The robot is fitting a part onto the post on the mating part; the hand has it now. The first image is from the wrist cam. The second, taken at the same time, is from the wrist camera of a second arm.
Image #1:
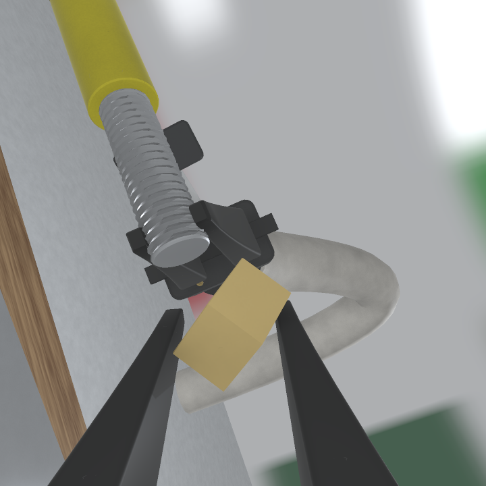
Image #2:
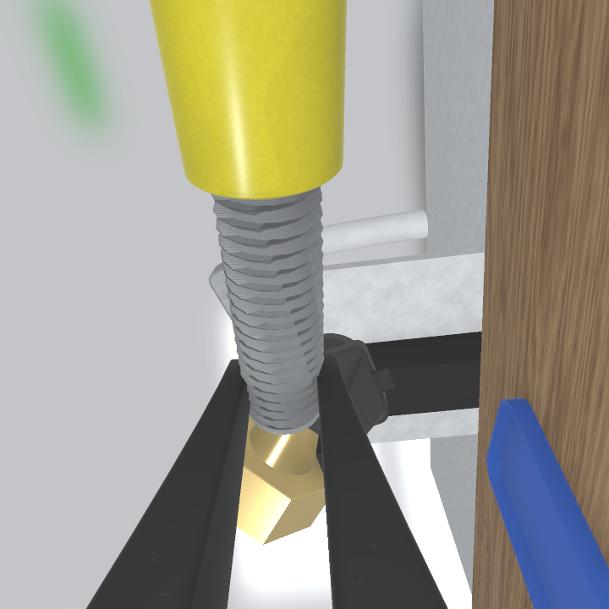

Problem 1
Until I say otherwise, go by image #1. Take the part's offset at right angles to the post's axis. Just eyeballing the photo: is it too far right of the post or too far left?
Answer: It's too far right.
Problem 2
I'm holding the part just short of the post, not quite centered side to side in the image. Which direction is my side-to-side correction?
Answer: Leftward.
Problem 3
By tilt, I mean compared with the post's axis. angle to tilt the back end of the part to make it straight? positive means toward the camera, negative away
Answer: +12°
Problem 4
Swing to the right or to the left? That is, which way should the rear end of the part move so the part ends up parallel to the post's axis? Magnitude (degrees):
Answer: 32° left
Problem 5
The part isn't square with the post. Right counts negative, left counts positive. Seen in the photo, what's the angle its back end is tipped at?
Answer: -32°
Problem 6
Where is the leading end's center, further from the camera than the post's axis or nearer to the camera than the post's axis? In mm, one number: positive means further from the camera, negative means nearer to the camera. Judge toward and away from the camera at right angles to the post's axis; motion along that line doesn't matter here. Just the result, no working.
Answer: -0.3
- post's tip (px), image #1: [182, 253]
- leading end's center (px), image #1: [208, 304]
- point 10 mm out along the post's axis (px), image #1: [191, 276]
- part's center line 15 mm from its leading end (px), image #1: [242, 329]
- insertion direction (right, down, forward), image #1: [-0.39, -0.85, 0.35]
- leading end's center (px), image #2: [282, 446]
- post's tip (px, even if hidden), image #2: [285, 404]
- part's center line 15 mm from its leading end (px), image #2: [263, 478]
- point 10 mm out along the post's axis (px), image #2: [287, 423]
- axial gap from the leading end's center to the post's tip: 22.4 mm
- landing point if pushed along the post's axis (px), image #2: [278, 404]
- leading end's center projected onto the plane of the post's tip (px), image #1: [187, 251]
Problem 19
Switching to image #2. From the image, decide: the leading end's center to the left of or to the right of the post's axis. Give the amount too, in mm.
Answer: 2.3 mm left
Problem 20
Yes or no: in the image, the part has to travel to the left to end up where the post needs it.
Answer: No
